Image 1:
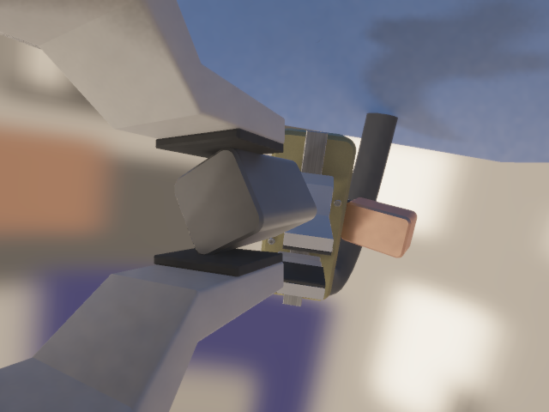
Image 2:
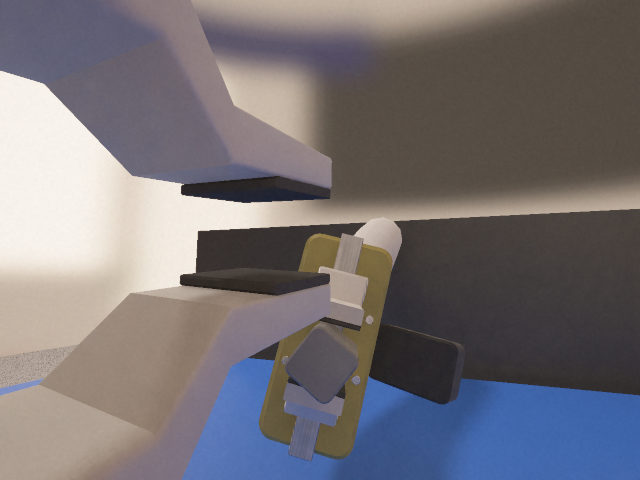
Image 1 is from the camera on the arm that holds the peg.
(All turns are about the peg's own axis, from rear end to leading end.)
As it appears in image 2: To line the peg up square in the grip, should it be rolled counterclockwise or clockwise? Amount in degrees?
25 deg counterclockwise
